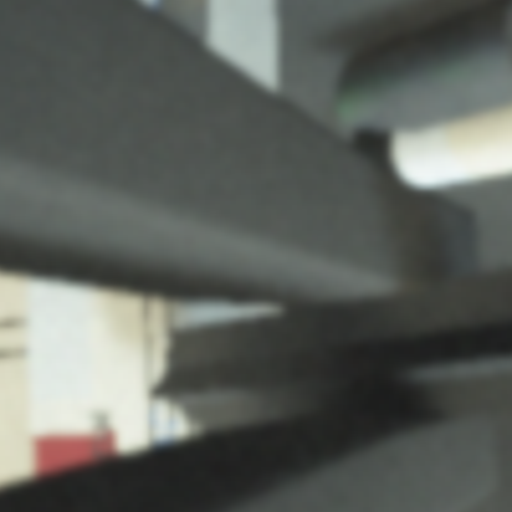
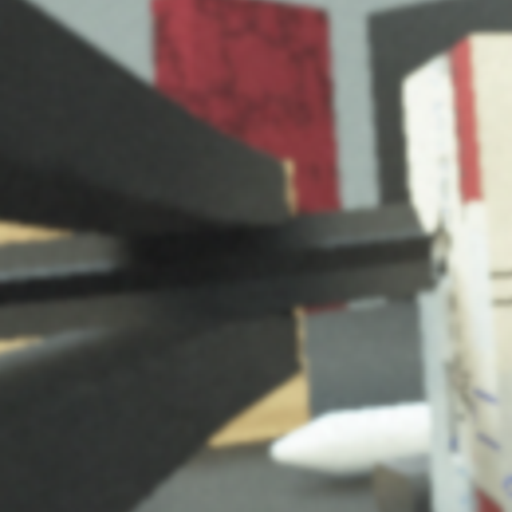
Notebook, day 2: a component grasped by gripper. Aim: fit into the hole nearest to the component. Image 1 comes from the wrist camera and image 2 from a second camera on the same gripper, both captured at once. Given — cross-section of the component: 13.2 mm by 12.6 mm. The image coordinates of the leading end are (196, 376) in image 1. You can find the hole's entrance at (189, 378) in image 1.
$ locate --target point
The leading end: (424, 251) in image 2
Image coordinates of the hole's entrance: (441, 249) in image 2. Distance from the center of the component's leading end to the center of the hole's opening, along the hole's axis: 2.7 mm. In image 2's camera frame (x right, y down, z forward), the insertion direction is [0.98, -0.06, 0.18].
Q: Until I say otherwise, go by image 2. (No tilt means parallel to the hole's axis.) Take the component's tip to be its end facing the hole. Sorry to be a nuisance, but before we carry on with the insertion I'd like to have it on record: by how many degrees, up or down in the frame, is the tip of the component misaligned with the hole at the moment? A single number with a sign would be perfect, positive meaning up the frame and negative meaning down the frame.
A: +2°
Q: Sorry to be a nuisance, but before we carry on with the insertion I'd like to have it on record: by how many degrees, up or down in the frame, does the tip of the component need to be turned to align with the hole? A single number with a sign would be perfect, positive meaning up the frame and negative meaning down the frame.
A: -2°
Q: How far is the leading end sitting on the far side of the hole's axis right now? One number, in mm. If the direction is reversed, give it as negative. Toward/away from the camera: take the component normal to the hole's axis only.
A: -1.2
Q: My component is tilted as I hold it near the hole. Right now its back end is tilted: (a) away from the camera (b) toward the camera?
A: b
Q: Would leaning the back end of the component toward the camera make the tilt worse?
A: Yes
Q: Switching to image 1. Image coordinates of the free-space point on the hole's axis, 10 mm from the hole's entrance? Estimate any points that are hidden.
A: (246, 375)
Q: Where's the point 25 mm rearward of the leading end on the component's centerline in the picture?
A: (327, 360)
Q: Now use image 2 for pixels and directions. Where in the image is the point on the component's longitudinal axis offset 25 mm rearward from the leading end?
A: (246, 271)
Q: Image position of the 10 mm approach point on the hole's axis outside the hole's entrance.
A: (370, 254)
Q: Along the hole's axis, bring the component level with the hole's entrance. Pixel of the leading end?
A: (443, 249)
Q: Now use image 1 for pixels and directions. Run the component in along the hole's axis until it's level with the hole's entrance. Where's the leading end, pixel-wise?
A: (181, 377)
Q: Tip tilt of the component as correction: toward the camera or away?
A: As correction, the tip should be tilted 8° toward the camera.
